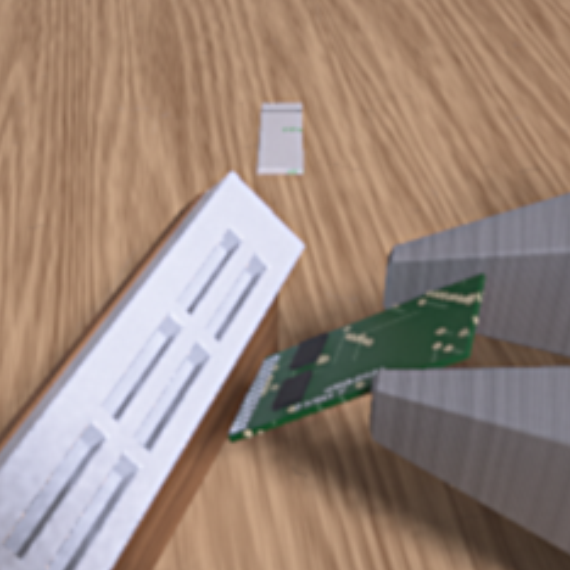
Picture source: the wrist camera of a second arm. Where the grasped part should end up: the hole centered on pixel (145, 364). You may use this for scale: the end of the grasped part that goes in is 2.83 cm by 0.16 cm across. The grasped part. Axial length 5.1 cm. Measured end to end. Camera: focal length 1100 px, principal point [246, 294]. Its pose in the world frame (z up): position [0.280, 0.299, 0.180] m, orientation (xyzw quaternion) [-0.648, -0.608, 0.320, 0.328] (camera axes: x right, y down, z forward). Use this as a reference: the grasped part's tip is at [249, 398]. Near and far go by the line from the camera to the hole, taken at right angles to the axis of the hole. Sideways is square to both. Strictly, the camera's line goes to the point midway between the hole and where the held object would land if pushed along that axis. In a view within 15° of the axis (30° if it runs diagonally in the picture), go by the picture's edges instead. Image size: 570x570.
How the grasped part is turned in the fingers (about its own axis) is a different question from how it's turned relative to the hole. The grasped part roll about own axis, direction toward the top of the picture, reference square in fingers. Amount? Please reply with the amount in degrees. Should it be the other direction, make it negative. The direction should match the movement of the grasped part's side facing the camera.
15
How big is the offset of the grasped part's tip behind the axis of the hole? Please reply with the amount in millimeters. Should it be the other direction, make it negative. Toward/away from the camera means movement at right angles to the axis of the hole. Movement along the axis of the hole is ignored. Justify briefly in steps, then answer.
Tip at [249, 398], hole at [145, 364]
Gap along the axis ≈ 5.8 mm
Pushed straight in, it lands at [231, 409]
Its miss has a component of 45.3 px away from the viewer
Scale that way ≈ 3.47 px/mm
Offset = 45.3 / 3.47 = 13.1 mm
So: 13.1
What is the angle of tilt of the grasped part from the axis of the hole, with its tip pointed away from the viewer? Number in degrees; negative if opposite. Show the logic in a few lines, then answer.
If it were straight, the grasped part would be seen about 49° from end-on
It's seen about 60° from end-on
Its tail end leans 60 - 49 = 11° away from the viewer, so its tip points toward the viewer
So: -11
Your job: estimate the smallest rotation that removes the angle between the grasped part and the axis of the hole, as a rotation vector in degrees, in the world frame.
[14, -1, -4]
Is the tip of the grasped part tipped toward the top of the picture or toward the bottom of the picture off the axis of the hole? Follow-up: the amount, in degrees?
10° up
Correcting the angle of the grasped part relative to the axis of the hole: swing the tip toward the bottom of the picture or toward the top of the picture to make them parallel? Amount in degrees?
10° down
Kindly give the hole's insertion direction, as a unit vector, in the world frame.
[-0.28, -0.63, -0.73]
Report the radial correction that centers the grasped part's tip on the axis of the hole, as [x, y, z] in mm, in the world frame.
[1.0, -16.4, 13.9]
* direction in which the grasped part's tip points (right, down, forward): [-0.80, 0.35, 0.48]
